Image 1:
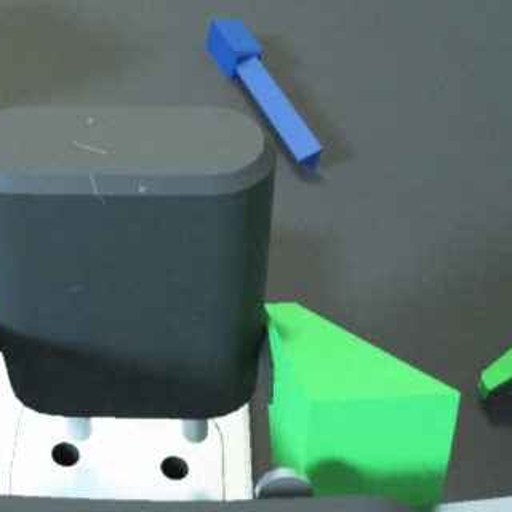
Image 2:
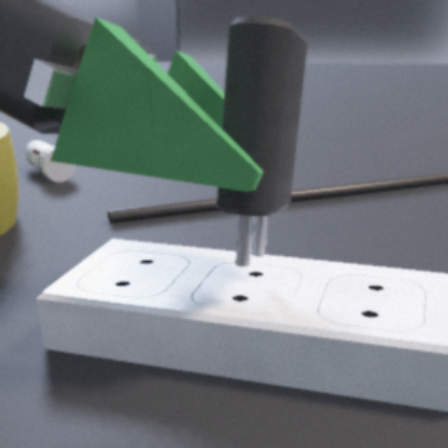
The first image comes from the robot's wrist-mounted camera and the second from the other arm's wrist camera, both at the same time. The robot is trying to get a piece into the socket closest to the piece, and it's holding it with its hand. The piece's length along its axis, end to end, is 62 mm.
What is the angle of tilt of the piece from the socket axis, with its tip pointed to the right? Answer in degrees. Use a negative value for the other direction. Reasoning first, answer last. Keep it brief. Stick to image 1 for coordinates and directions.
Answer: Tip at [137, 434]
50 mm back along its center line: [119, 212]
If it were straight, that would be at [201, 224]
The difference has a component of 82.0 px to the left
At about 8.09 px/mm, that's 82.0 / 8.09 = 10.1 mm
Its upper end leans asin(10.1 / 50) = 12° that way, so its tip points to the right
So: +12

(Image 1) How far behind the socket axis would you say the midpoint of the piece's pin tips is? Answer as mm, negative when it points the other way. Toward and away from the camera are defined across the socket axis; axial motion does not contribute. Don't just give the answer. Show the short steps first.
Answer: Image 1: tip at [137, 434], socket at [120, 461]
Image 2: tip at [250, 261], socket at [248, 285]
Let g be the gap along the axis, d the offset away from image 1's camera, and s the offset to the right in image 1
s ≈ 1.4 mm
In image 1 it looks 5.3 mm out along the axis: 0.5 g + 0.86 d - 0.01 s = 5.3
In image 2 it looks 7.2 mm out along the axis: 0.92 g - 0.17 d - 0.36 s = 7.2
Solving: g = 8.6 mm, d = 1.2 mm
So: +1.2
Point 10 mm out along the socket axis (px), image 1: [128, 432]
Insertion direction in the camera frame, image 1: [-0.20, 0.80, 0.57]
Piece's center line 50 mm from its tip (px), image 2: [266, 77]
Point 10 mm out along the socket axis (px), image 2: [249, 254]
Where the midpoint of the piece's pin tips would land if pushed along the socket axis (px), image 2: [249, 288]
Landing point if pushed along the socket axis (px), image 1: [129, 459]
